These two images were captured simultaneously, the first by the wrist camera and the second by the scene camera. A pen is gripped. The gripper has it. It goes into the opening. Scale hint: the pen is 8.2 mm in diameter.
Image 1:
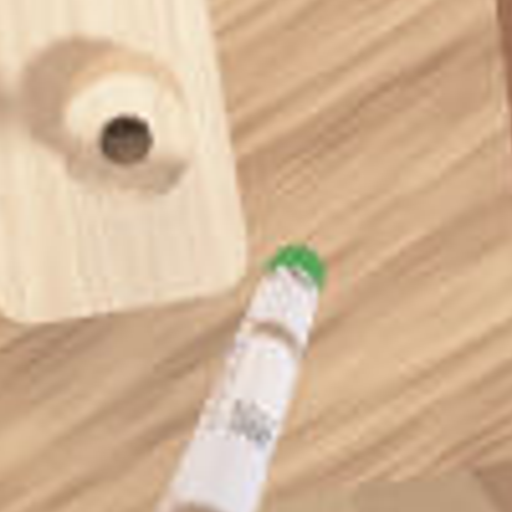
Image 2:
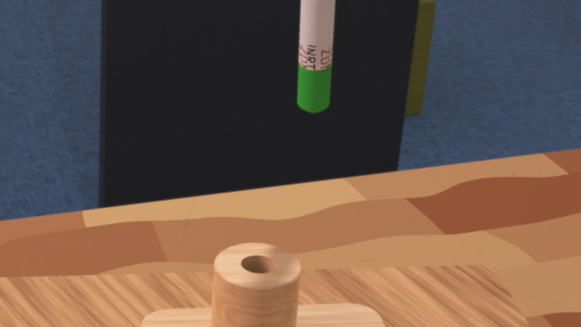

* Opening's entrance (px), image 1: (125,140)
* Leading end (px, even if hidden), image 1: (296,270)
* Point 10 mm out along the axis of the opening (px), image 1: (126,154)
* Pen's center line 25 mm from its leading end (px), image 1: (278,319)
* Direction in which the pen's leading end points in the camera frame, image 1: [0.21, -0.18, 0.96]
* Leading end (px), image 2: (313,105)
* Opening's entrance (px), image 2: (258,264)
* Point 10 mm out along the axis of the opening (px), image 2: (260,229)
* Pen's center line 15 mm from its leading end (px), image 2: (315,56)
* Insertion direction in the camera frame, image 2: [-0.08, 0.89, 0.45]
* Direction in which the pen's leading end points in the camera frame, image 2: [-0.03, 0.78, 0.62]
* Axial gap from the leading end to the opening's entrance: 33.8 mm
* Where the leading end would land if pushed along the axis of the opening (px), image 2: (302,220)
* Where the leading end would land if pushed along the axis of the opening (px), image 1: (273,207)
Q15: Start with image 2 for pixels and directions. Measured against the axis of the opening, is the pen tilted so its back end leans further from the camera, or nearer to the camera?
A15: Nearer
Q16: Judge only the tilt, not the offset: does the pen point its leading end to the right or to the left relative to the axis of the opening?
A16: Right
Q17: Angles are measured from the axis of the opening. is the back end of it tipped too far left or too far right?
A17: left
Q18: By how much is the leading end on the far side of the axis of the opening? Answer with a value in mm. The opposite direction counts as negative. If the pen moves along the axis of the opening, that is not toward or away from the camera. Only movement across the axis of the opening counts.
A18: 24.8
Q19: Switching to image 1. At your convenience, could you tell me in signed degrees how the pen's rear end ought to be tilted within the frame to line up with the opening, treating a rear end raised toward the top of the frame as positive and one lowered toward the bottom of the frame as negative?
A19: -3°
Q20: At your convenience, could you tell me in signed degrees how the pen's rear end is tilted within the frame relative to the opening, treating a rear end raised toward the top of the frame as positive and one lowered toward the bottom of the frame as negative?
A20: +3°
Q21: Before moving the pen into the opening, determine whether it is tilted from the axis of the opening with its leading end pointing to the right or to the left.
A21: Right
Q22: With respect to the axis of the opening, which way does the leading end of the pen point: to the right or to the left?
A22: Right
